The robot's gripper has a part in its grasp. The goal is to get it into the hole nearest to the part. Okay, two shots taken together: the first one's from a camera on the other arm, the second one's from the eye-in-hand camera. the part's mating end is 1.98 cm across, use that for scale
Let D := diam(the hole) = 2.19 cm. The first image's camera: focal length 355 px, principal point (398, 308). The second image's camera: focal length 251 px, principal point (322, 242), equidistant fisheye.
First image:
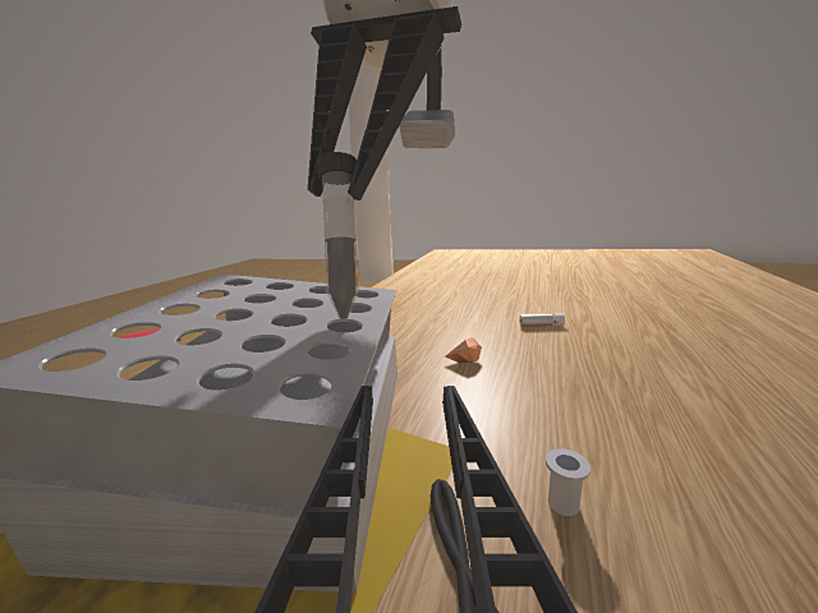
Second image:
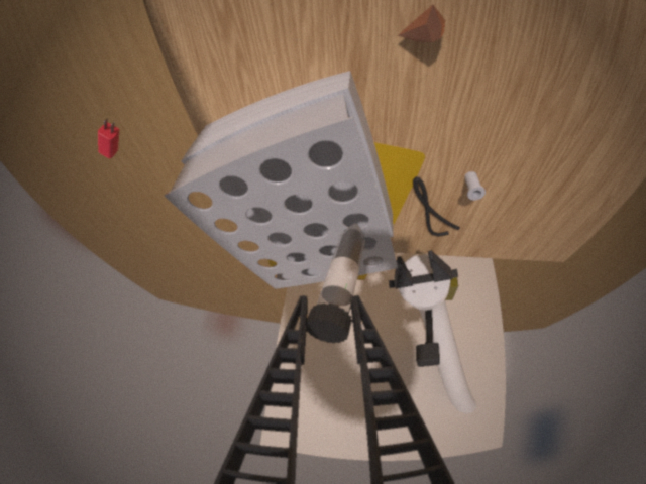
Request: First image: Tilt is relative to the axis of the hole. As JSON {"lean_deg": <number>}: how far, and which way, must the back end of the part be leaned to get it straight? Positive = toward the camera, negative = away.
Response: {"lean_deg": 21}

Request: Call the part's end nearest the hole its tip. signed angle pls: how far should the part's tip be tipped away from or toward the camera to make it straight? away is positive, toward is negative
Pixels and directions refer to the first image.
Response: +21°

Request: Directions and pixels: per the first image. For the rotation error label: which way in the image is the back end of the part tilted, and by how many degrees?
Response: Left, 4°
